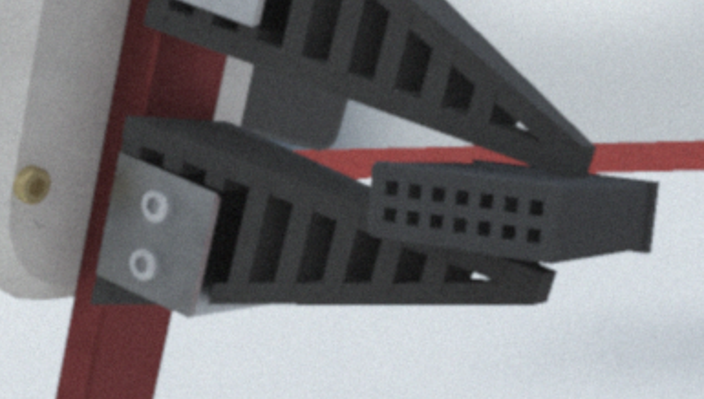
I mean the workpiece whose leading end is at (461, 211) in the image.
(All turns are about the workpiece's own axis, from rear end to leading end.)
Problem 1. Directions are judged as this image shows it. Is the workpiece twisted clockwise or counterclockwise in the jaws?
Counterclockwise
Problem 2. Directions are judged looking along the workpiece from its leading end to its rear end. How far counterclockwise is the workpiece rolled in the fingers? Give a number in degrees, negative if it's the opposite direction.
13
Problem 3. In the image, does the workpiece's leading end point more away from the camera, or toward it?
Toward
